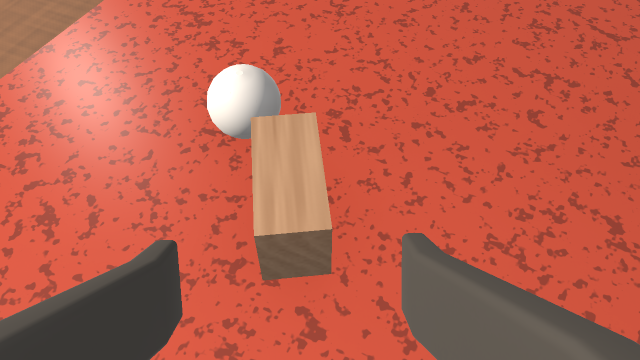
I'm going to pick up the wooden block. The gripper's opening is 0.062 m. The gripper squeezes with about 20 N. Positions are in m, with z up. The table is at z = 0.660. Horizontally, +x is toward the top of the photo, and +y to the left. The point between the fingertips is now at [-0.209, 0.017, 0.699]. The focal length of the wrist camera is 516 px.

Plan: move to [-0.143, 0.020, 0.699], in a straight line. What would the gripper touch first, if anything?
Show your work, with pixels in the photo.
Path of the gripper's tip: [291, 276] to [289, 111]
Height above the table: 0.039 m to 0.039 m
Nothing is in the way.
Answer: Nothing

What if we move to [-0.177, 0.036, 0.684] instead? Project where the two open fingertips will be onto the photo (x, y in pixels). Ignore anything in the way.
[152, 215] and [333, 210]

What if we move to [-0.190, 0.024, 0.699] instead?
[168, 223] and [372, 217]

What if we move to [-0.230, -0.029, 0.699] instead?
[347, 353] and [589, 345]

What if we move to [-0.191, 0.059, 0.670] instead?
[85, 272] and [265, 267]

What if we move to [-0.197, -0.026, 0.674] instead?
[334, 282] and [520, 277]

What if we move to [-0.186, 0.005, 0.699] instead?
[231, 211] and [432, 206]

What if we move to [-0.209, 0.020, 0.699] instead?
[169, 279] and [390, 272]
